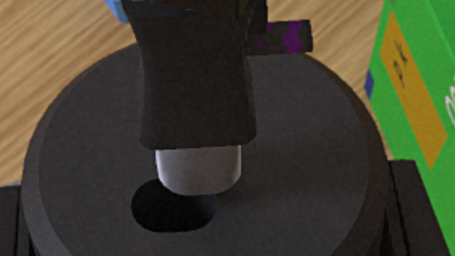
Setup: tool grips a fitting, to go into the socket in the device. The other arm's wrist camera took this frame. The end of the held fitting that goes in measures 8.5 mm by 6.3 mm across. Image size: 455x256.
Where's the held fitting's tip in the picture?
(199, 169)

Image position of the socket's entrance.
(174, 204)

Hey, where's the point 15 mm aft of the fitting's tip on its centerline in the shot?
(194, 79)

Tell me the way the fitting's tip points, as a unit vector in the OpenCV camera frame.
[0.06, 0.60, 0.80]

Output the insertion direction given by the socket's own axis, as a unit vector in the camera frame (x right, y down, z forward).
[0.07, 0.60, 0.79]

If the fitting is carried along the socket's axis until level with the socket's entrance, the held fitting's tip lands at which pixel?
(200, 183)

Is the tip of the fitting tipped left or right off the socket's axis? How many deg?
0.5 deg left

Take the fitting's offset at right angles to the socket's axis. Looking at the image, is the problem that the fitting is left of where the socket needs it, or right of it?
It's right of it.

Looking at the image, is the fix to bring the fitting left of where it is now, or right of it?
The fix is to bring it left.

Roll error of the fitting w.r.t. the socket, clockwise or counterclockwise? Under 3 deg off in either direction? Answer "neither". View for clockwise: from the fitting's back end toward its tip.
neither

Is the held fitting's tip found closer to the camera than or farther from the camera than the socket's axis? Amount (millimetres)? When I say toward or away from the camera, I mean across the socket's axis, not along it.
2 mm farther

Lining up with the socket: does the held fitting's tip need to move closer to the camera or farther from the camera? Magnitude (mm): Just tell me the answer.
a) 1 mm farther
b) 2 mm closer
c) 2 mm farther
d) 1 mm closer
b
